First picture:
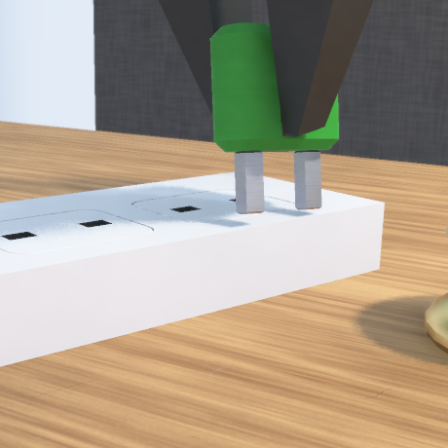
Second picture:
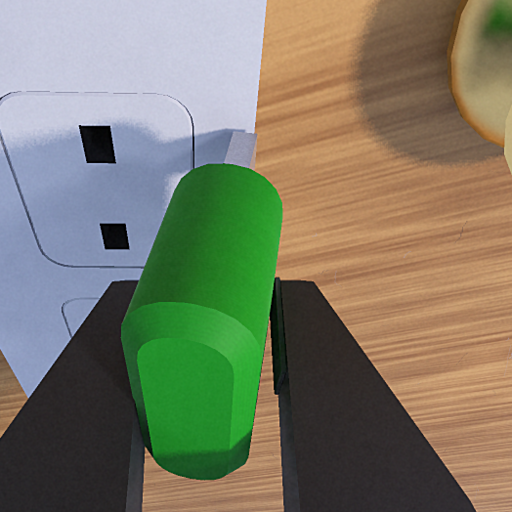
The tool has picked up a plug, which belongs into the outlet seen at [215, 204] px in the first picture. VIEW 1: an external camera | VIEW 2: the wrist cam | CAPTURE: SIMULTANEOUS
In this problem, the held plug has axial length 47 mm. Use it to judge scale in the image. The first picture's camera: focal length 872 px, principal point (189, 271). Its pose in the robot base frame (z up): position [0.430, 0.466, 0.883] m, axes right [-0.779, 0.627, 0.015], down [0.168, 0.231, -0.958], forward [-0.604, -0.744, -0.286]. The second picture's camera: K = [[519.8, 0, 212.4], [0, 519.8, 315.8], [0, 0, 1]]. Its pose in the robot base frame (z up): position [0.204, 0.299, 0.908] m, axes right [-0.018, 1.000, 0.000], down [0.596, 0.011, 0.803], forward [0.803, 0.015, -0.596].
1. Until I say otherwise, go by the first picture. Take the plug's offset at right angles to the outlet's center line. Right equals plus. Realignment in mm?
-18.0 mm
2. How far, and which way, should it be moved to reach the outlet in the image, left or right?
18.0 mm left
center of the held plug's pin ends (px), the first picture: (280, 211)
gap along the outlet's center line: 2.5 mm
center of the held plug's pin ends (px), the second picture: (241, 201)
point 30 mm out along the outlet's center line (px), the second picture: (83, 323)
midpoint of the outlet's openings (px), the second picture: (107, 195)
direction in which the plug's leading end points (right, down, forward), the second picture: [0.18, -0.74, 0.65]
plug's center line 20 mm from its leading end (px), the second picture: (223, 275)
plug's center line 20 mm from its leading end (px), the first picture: (278, 135)
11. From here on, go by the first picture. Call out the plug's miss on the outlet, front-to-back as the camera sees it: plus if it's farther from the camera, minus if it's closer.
-17.9 mm
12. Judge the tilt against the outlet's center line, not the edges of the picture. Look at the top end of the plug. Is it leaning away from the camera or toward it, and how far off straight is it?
Away from the camera, 11 degrees
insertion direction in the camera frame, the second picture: [0.00, -0.80, 0.60]
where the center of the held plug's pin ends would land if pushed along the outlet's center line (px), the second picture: (241, 192)
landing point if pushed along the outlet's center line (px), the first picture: (280, 220)
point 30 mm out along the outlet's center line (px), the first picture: (217, 98)
